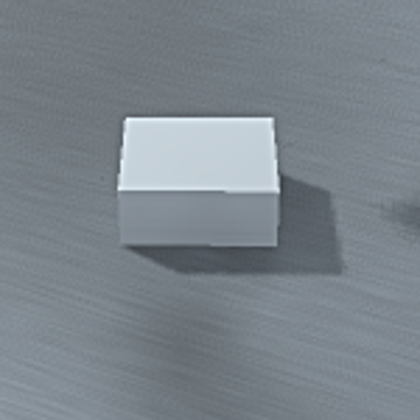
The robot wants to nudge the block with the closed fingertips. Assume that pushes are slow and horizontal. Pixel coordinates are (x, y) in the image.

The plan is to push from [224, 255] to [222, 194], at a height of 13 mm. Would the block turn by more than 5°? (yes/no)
yes

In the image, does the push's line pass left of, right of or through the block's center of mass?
Right of it

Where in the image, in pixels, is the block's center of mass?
[198, 179]

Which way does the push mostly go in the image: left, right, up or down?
up
